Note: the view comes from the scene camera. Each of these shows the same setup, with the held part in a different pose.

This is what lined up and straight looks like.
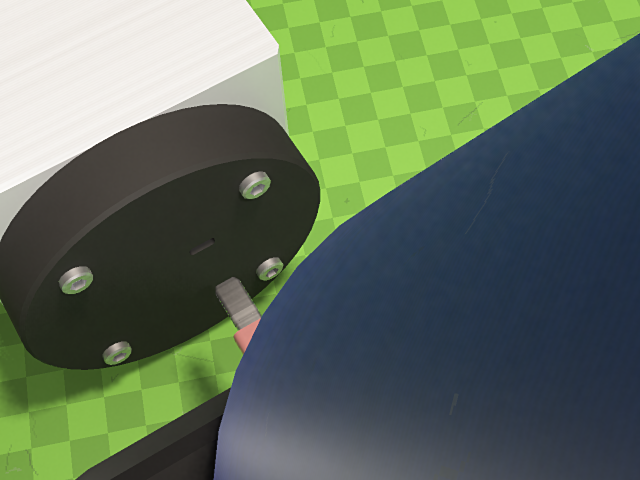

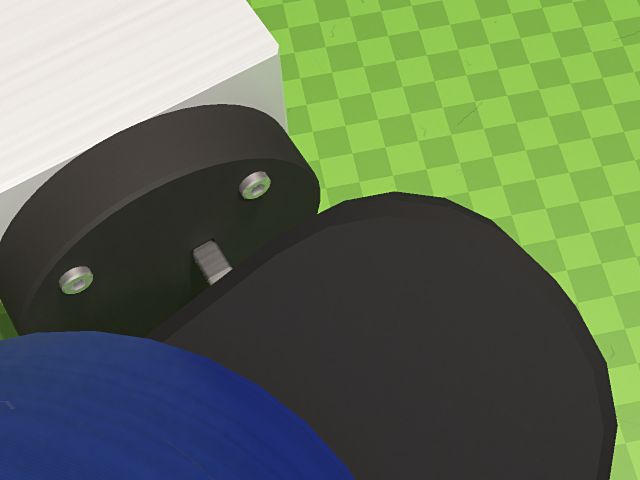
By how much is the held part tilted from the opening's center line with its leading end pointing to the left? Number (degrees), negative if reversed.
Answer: 0
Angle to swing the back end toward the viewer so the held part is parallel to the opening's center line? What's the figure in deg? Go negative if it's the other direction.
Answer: 0
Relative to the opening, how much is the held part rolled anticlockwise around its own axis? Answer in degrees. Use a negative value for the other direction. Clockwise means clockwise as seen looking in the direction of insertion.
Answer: 0
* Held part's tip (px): (202, 247)
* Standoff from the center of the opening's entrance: 0 mm

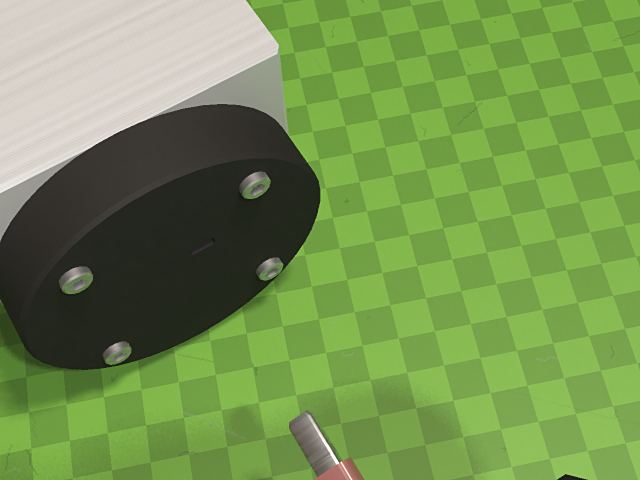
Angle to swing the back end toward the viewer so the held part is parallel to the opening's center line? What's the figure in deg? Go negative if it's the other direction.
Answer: +10
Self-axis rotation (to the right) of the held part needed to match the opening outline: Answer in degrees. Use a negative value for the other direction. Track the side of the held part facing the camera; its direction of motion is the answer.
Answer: +30
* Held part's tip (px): (298, 416)
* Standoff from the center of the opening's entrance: 43 mm

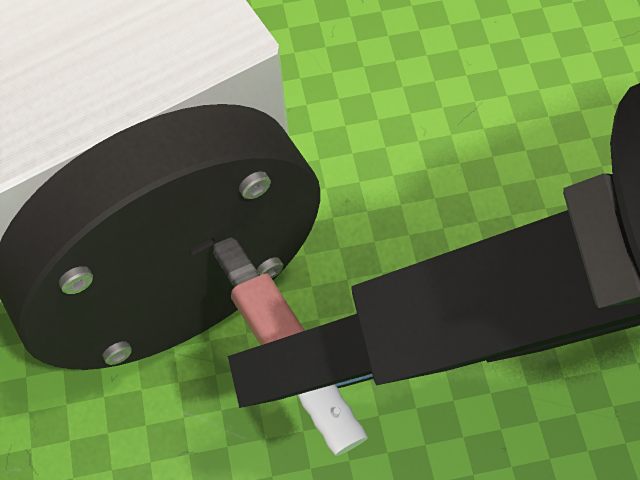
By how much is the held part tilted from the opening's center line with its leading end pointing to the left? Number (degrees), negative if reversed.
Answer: 0
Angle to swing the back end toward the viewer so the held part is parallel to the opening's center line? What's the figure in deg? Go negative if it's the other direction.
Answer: 0
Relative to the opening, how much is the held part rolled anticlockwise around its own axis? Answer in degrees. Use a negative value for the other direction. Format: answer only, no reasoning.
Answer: -13
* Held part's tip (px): (222, 243)
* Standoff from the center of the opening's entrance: 1 mm

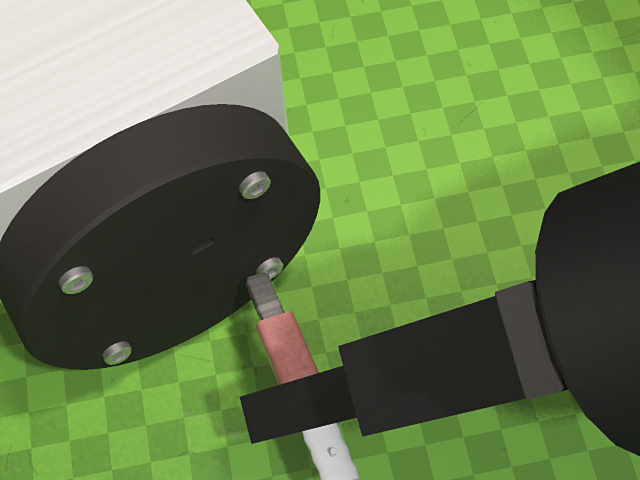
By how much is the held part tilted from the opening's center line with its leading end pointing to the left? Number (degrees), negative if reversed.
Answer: -9
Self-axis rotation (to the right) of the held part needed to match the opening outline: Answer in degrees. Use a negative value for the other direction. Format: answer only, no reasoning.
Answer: -9
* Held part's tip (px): (255, 276)
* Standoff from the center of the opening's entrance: 3 mm

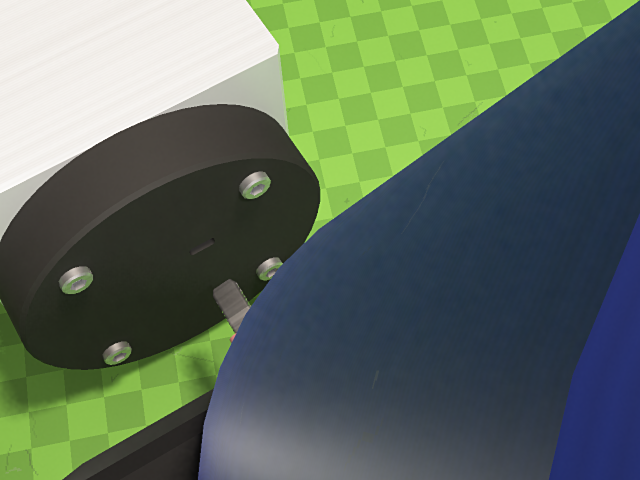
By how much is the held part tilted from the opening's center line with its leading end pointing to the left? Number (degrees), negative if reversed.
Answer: -1
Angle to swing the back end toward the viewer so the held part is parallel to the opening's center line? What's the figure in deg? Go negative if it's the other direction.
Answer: 0
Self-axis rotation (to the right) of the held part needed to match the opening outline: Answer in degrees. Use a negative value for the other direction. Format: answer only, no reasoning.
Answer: +14
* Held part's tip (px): (222, 285)
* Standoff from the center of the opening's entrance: 8 mm

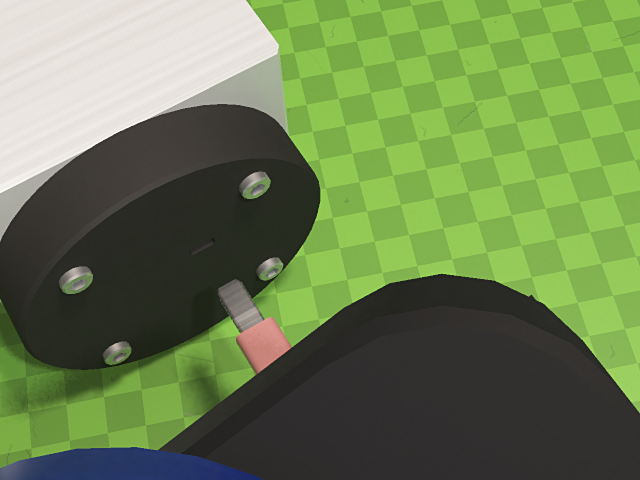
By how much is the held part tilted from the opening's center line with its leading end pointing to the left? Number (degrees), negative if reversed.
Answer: 0
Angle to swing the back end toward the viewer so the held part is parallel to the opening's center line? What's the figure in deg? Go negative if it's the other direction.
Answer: 0
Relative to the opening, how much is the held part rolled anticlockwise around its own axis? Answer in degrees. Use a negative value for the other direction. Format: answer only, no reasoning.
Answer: 0
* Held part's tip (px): (227, 285)
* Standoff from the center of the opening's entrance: 11 mm

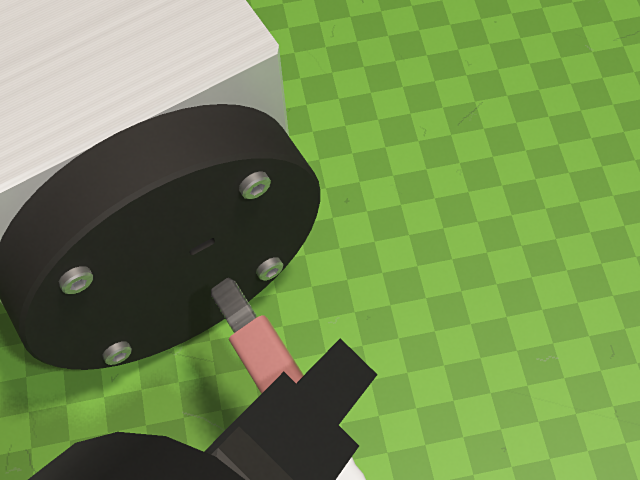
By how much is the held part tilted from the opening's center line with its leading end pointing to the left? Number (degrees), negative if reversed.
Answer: 0
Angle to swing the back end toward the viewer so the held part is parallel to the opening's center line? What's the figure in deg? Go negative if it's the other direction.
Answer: 0
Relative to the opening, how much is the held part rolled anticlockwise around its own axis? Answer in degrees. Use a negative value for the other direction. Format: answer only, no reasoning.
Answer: +15
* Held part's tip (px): (220, 284)
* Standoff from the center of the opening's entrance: 9 mm
